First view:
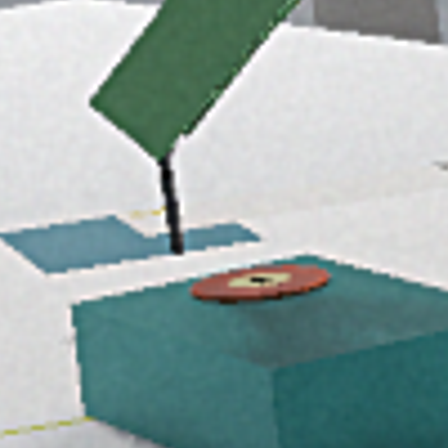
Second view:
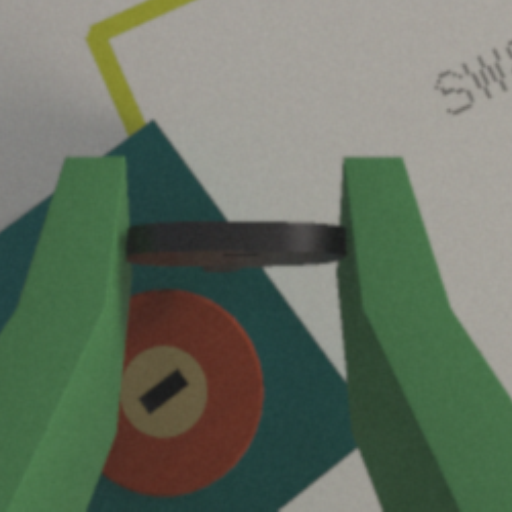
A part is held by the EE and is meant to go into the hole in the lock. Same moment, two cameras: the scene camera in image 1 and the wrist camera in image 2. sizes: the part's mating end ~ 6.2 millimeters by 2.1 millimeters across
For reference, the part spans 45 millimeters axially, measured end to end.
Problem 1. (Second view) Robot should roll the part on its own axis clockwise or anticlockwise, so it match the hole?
anticlockwise
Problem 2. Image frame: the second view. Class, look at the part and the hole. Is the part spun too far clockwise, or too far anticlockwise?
clockwise
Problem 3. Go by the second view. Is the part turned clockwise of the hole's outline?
Yes.
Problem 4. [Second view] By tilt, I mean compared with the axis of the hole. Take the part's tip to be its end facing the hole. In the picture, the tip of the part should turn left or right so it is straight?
right
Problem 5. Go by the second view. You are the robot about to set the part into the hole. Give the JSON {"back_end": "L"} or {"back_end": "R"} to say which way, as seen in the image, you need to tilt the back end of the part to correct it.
{"back_end": "L"}
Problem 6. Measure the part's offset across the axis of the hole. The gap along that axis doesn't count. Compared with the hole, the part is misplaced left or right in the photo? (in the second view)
Right
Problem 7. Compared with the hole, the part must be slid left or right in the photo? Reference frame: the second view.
Left
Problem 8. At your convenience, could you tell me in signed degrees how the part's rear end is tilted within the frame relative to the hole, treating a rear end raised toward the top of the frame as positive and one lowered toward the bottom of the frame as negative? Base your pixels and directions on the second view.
+3°
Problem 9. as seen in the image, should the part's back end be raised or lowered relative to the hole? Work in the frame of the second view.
it should be lowered.
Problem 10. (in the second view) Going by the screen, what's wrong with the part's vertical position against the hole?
It's high
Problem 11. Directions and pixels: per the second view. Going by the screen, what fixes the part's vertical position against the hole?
Bring it lower
